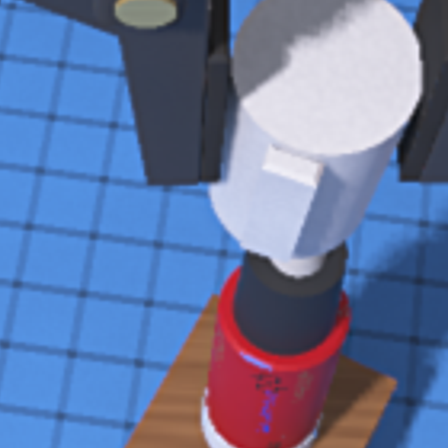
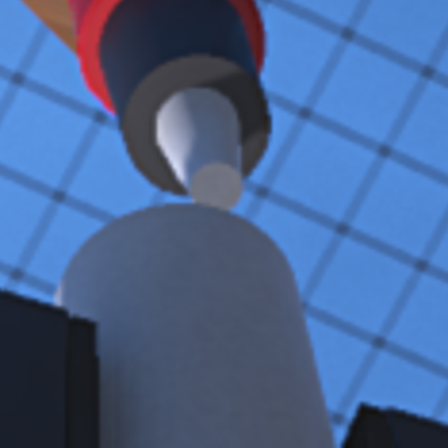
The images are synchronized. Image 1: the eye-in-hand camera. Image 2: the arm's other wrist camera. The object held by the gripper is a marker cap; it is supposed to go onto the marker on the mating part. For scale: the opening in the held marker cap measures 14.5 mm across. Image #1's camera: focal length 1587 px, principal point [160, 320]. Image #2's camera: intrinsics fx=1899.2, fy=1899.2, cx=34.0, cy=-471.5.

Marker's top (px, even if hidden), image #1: [307, 207]
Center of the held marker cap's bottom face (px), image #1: [289, 183]
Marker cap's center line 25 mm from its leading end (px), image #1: [321, 82]
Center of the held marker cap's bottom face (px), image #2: [176, 306]
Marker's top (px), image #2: [216, 188]
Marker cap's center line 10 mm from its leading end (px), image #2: [190, 406]
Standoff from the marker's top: 12.3 mm
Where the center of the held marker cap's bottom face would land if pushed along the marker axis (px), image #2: [156, 222]
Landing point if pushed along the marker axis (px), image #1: [278, 237]
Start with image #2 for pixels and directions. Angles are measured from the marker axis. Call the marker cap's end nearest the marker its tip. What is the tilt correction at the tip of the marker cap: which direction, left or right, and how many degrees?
Left, 4°
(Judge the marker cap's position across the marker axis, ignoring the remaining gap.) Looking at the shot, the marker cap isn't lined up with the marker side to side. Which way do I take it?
Right
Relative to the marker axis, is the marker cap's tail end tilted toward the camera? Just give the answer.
No
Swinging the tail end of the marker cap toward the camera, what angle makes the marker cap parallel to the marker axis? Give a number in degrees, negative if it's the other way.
+7
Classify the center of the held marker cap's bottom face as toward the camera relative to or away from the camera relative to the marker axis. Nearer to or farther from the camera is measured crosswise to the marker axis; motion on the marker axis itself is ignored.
Away
